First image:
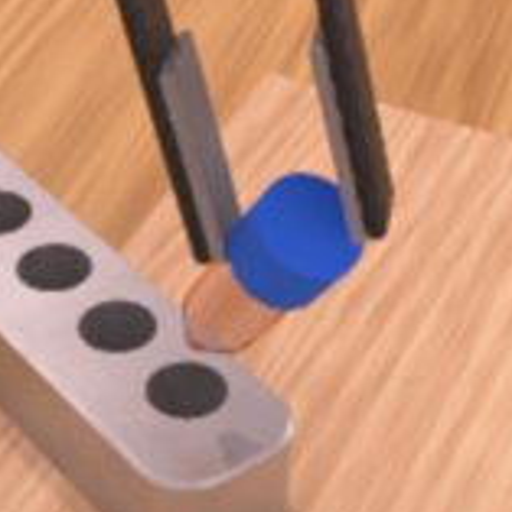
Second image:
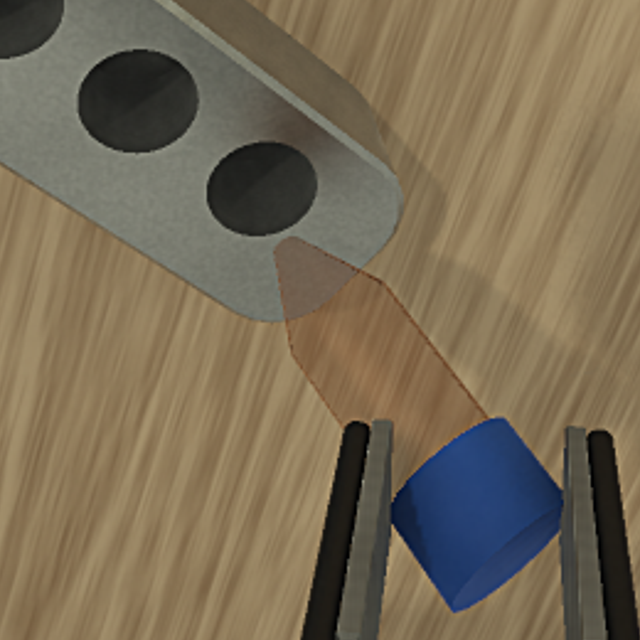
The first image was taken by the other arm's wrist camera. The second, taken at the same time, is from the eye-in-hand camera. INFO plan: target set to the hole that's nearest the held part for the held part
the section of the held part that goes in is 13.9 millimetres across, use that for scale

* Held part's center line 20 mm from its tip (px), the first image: (240, 296)
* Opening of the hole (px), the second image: (262, 189)
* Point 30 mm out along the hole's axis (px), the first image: (185, 254)

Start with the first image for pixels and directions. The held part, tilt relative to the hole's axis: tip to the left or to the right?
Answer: Left

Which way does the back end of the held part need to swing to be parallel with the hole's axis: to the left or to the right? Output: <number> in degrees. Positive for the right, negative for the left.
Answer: -21.0

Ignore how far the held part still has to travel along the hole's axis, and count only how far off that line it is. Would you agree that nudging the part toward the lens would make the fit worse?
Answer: Yes

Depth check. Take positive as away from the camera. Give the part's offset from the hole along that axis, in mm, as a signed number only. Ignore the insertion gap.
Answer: -1.1
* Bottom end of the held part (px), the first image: (194, 341)

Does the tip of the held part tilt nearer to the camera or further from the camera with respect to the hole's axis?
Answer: Further

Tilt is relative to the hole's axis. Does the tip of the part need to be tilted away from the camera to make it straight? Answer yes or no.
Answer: no
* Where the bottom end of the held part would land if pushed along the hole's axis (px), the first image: (194, 393)
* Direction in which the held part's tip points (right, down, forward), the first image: [-0.37, 0.25, 0.89]

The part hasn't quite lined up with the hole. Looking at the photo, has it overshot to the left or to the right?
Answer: It has overshot to the right.

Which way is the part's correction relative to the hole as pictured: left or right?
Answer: Left
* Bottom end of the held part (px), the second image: (285, 245)
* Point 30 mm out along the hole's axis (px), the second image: (289, 330)
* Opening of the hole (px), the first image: (186, 389)
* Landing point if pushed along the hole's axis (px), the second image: (274, 193)
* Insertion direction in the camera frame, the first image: [-0.01, 0.67, 0.75]
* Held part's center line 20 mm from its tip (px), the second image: (375, 368)

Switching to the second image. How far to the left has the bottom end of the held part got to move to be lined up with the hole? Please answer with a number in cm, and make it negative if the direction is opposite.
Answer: 0.15

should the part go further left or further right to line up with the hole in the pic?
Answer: further left

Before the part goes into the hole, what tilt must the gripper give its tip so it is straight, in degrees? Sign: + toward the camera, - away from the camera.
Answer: -25.7°

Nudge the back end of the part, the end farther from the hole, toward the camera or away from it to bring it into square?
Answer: Toward the camera
